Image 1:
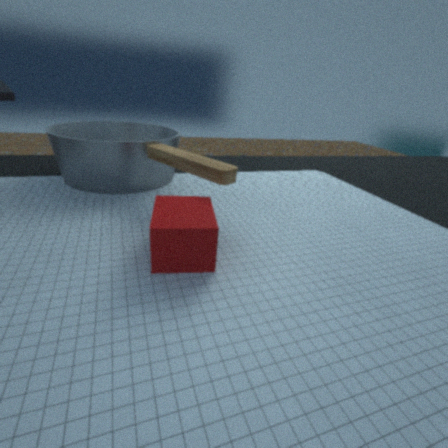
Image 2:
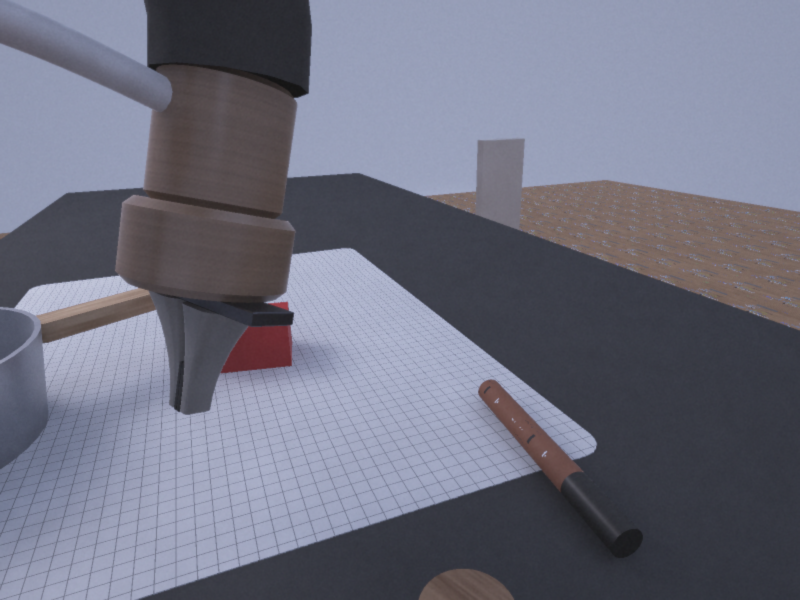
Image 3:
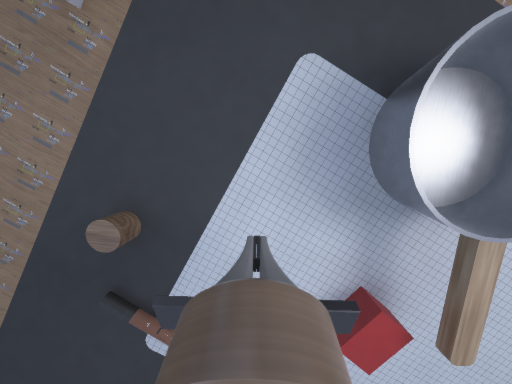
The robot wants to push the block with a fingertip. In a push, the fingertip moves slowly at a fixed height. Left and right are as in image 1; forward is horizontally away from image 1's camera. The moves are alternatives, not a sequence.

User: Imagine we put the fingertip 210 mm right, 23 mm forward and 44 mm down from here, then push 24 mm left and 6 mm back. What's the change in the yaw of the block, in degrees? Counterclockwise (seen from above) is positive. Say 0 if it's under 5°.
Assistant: 0

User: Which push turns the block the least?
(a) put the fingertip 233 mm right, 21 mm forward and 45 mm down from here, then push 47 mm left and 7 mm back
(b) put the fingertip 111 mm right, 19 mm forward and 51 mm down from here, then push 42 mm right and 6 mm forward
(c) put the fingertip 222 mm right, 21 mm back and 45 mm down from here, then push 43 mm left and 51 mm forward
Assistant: (a)

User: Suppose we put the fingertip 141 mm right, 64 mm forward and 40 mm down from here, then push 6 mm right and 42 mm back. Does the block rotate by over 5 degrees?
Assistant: Yes
